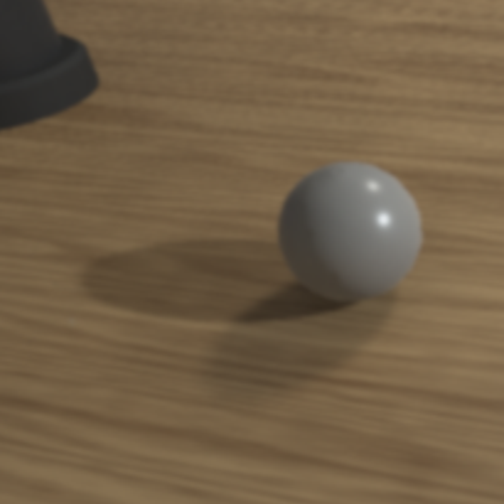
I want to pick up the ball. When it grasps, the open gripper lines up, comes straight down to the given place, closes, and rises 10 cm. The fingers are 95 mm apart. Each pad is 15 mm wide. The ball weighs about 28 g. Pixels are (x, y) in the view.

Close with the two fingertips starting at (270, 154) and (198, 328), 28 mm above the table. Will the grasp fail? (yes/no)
yes
